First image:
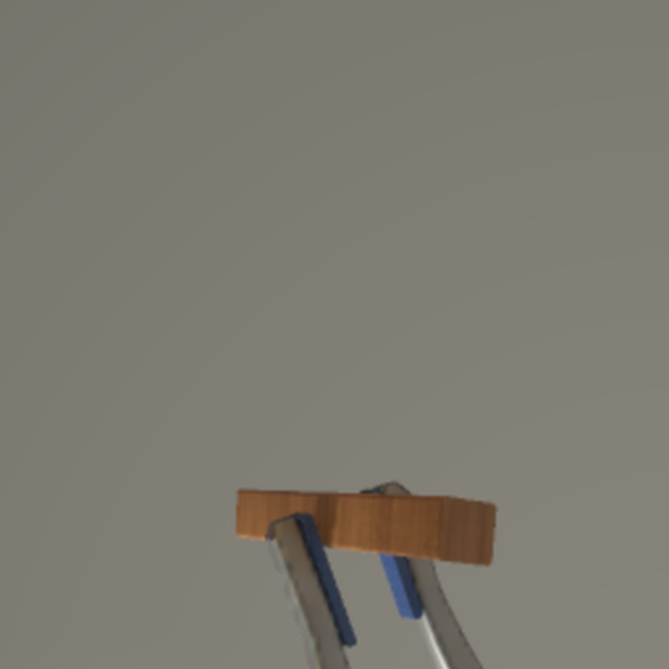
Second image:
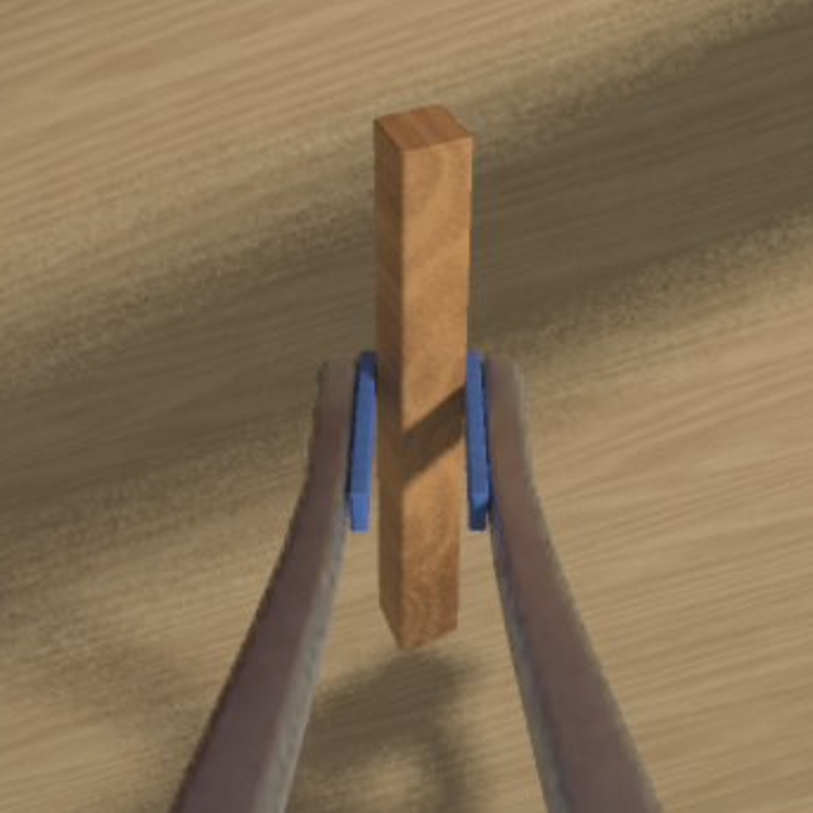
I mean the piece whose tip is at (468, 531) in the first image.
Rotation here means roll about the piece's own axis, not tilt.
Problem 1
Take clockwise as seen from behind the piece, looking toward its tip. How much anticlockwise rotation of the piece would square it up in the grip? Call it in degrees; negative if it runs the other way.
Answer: -25
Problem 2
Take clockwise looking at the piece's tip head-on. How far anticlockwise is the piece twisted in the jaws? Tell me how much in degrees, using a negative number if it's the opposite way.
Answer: -25
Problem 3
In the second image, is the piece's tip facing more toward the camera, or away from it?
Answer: Away
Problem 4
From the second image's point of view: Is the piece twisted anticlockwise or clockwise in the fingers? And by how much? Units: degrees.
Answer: Anticlockwise, 25°
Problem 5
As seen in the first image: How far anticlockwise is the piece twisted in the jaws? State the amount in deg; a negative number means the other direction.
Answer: -25
